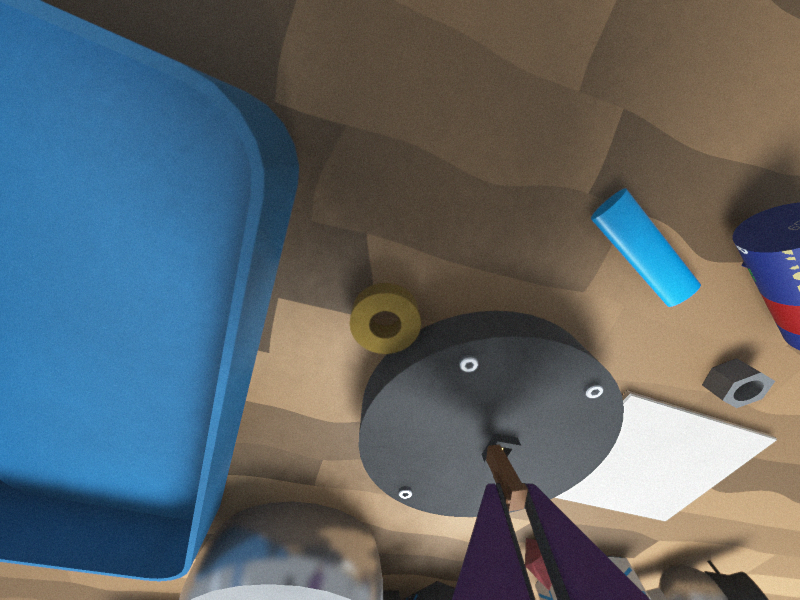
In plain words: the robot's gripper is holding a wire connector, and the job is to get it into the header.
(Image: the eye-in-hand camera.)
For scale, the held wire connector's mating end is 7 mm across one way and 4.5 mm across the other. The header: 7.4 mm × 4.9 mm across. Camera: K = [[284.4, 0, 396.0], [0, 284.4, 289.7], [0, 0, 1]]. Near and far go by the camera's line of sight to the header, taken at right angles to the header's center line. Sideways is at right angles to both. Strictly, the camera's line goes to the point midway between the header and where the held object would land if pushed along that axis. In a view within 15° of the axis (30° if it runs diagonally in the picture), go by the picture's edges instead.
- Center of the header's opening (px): (502, 454)
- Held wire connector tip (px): (492, 451)
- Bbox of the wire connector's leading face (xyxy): [485, 443, 499, 459]
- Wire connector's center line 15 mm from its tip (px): (514, 493)
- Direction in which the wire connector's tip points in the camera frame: [-0.13, -0.32, 0.94]
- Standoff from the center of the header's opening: 1.6 mm
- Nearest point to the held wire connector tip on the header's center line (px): (504, 458)
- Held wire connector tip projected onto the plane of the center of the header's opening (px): (491, 447)
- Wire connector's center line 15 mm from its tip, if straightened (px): (508, 497)
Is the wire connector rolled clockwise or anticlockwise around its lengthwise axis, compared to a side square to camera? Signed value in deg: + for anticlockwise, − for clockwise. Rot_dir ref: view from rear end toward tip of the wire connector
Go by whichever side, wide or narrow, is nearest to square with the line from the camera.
-26
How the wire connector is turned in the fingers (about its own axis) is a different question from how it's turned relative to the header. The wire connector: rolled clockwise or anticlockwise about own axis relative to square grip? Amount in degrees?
Anticlockwise, 1 degree
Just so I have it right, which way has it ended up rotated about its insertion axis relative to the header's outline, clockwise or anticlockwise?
Anticlockwise
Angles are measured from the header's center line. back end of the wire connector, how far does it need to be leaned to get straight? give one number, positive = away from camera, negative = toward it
+4°
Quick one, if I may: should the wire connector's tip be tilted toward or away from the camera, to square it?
Toward
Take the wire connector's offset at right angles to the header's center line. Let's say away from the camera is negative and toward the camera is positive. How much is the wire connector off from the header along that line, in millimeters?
+5.3 mm
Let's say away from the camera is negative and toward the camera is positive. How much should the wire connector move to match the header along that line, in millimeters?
-5.3 mm
